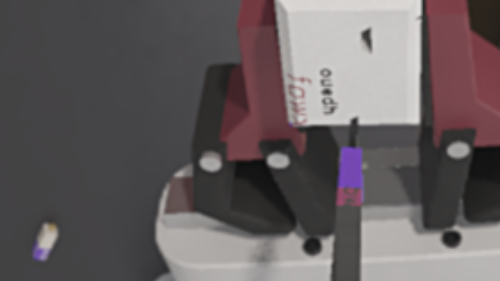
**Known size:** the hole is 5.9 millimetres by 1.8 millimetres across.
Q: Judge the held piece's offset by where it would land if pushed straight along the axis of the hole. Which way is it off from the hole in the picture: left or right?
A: Left
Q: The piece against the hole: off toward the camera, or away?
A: away
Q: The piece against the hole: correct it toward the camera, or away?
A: toward the camera
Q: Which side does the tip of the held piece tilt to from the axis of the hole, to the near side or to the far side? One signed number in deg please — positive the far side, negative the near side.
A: 2
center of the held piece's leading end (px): (354, 127)
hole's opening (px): (366, 40)
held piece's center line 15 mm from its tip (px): (350, 199)
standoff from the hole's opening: 19 mm
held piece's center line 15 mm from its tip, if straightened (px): (352, 202)
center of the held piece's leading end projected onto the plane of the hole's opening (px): (356, 48)
